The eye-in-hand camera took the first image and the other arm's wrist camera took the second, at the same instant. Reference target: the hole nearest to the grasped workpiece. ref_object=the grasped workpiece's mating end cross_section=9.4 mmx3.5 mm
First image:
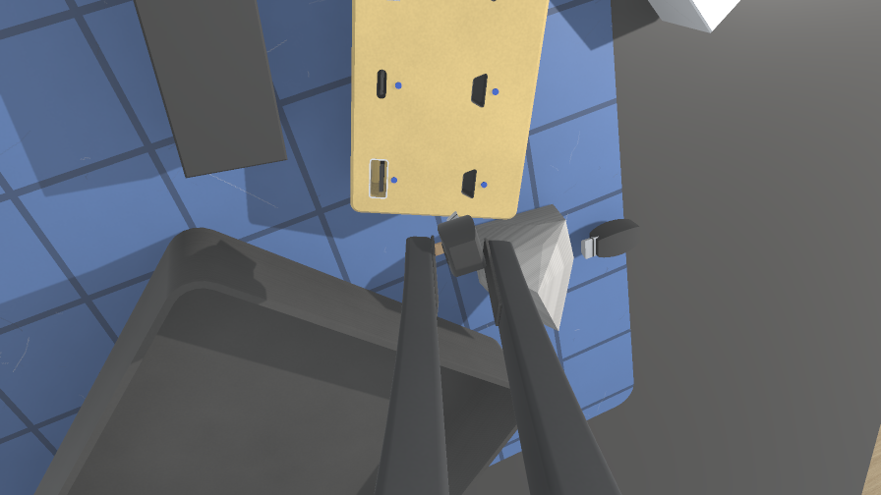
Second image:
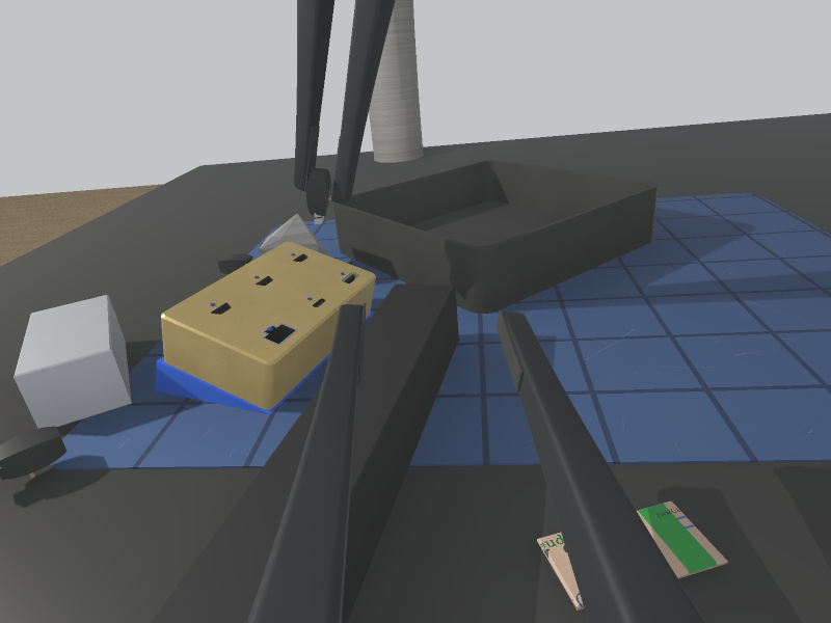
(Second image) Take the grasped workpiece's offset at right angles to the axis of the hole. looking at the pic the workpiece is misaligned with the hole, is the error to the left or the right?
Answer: to the right

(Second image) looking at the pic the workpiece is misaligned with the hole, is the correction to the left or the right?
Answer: to the left

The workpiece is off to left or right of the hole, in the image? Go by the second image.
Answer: Right

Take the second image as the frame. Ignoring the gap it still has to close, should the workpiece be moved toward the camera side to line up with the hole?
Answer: Yes

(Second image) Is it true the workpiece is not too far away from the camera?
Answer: No

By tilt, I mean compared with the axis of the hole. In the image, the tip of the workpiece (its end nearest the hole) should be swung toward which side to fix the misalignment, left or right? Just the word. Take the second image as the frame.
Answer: left

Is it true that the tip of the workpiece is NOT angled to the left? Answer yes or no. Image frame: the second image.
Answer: yes

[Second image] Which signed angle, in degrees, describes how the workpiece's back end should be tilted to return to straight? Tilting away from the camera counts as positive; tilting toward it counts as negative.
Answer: +7°

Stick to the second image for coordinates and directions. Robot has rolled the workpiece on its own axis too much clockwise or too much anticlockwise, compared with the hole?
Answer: anticlockwise

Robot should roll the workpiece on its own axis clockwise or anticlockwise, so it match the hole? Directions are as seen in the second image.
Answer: clockwise

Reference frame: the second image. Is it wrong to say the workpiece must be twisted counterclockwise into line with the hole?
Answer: Yes
